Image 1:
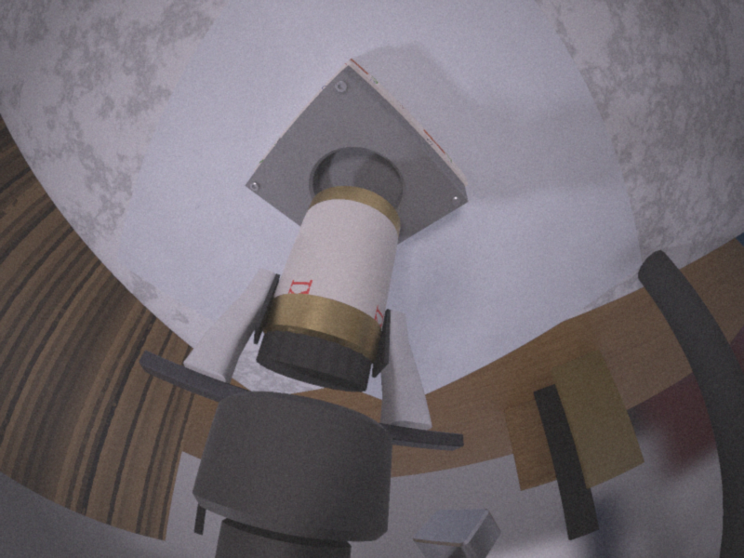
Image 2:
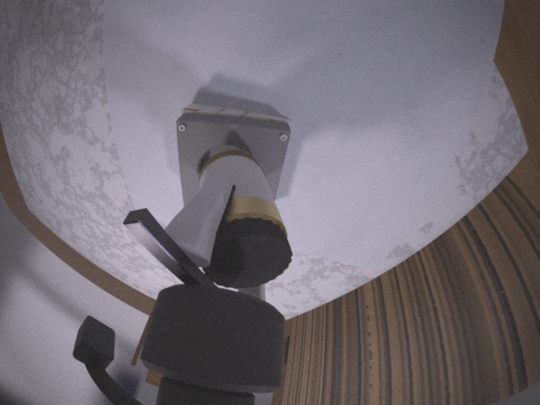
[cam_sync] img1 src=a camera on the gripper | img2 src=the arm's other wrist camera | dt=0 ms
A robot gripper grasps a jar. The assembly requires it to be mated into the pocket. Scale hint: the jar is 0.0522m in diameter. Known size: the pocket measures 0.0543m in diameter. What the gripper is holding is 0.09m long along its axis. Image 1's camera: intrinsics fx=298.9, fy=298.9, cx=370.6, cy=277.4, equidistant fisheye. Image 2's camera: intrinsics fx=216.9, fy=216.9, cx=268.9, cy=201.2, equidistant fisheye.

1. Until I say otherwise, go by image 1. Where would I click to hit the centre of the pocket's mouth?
(356, 191)
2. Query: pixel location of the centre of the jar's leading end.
(355, 217)
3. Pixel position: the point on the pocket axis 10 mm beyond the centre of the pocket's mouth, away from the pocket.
(353, 200)
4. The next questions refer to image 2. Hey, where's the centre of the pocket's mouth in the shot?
(227, 172)
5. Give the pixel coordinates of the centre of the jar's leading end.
(231, 177)
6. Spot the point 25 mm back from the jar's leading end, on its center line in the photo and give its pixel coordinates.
(234, 194)
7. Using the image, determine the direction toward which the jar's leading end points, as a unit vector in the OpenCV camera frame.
[-0.24, -0.61, 0.75]
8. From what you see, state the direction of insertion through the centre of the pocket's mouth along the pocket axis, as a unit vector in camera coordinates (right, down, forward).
[-0.04, -0.67, 0.75]
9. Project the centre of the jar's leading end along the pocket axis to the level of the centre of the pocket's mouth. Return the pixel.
(232, 167)
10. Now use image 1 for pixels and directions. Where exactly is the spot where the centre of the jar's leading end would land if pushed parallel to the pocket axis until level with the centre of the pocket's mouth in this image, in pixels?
(359, 201)
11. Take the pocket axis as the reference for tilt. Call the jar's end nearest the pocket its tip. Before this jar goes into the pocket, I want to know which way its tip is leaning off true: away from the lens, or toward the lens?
Toward the lens
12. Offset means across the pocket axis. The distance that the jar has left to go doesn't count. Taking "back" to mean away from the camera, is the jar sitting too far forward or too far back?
too far back
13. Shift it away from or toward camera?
Toward
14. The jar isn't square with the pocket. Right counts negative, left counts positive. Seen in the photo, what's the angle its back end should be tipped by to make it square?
-2°
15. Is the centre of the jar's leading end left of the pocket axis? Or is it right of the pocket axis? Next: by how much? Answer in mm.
3.2 mm right
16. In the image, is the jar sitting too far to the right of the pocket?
Yes
